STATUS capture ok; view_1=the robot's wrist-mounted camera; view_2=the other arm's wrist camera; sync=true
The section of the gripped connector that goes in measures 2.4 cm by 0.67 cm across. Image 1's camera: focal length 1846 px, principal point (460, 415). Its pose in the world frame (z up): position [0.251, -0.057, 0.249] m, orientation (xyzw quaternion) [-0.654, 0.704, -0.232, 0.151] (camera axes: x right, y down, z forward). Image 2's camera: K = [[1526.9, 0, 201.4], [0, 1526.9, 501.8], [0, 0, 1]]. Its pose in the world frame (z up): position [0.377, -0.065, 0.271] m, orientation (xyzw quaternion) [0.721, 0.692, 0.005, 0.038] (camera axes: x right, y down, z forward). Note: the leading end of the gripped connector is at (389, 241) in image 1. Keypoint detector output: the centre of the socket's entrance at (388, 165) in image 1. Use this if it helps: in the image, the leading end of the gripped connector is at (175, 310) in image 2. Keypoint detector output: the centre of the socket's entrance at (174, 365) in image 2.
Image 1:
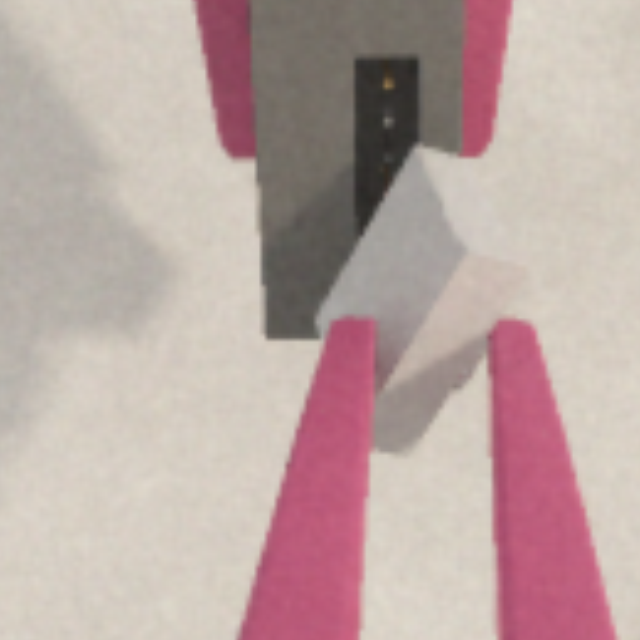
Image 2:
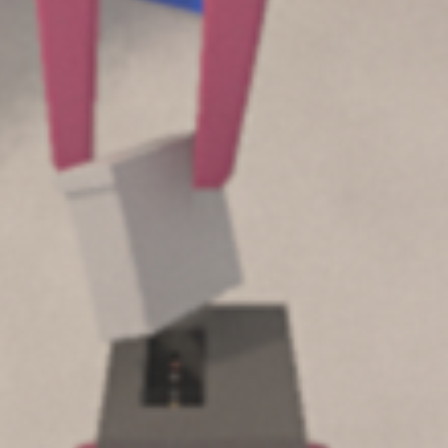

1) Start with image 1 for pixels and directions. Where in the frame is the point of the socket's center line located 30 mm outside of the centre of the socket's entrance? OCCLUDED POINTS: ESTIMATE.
(401, 323)
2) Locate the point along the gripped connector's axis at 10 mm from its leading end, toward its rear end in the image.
(414, 303)
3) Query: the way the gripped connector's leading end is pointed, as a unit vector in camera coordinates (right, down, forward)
[-0.27, -0.68, 0.68]
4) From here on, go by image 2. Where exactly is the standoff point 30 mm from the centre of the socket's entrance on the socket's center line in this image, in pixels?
(172, 91)
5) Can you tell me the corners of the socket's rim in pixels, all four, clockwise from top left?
(147, 328), (205, 328), (206, 407), (139, 407)
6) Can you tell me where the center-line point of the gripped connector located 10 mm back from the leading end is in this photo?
(156, 224)
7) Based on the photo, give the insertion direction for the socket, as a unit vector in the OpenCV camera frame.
[0.00, 0.90, 0.44]
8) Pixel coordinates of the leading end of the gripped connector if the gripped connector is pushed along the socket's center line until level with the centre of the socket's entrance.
(176, 343)
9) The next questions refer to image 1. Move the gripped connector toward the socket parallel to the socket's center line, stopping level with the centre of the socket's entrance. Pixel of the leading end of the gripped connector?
(388, 222)
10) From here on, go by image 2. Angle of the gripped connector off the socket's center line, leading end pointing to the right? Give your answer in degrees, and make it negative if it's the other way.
12
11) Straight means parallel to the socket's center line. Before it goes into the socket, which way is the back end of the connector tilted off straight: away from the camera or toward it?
The back end is tilted 9° away from the camera.
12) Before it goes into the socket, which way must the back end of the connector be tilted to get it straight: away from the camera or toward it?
The back end must be tilted 9° toward the camera.
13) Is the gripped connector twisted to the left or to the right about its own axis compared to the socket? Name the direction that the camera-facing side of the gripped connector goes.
Left
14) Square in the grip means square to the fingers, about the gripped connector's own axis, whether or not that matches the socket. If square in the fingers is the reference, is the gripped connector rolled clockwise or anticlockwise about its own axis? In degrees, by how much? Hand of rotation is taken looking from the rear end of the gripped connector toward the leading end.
28 degrees clockwise
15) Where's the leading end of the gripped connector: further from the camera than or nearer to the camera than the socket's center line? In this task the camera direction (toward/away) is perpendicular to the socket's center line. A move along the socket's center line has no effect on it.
Further
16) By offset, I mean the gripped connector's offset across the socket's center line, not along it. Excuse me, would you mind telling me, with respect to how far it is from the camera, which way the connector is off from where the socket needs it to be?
Too far from the camera
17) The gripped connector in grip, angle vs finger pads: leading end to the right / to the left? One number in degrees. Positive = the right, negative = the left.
16
